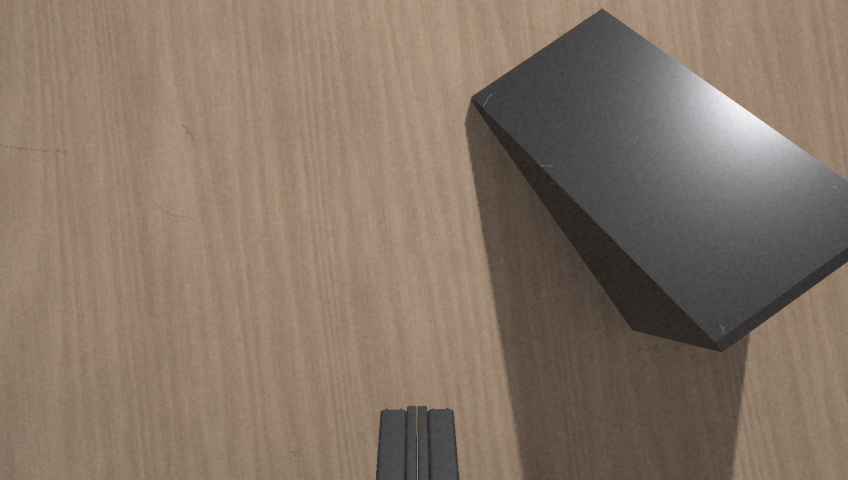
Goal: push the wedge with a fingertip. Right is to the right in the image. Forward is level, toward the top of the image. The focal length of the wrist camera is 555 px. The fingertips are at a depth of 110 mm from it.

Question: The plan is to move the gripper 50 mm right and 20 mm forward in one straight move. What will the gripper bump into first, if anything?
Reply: The wedge
